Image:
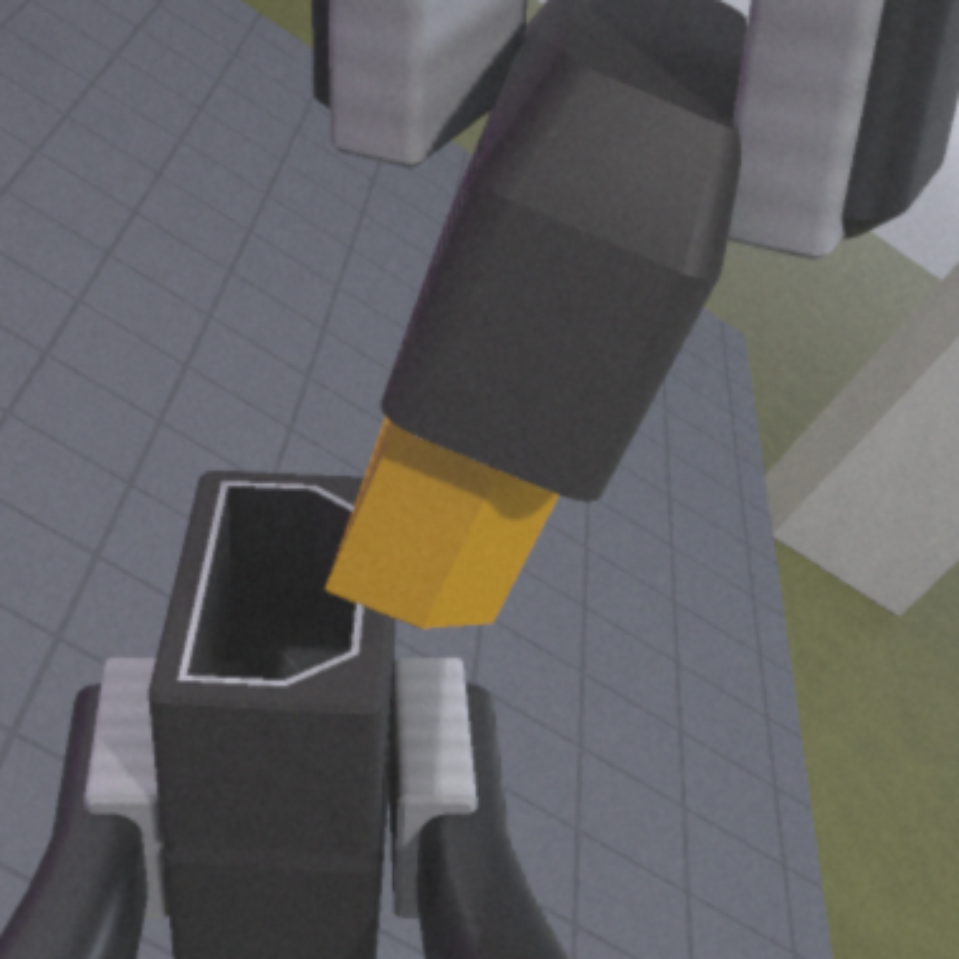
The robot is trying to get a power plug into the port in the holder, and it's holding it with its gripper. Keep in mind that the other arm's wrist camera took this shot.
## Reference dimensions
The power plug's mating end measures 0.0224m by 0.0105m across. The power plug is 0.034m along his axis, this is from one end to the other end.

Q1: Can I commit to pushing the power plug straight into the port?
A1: Not yet. Swing the power plug's tail end 19° left, pivoting on its tip. Roll it 7° counterclockwise, as seen from its tail end. Move the power plug 10.2 mm left and 9.7 mm to the far side. Then guide it straight in.
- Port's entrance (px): [283, 578]
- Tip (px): [430, 529]
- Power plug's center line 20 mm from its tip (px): [556, 260]
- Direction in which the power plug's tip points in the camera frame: [-0.32, 0.71, 0.63]
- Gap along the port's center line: 11.6 mm
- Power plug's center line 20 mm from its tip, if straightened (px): [445, 246]
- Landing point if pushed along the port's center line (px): [423, 664]
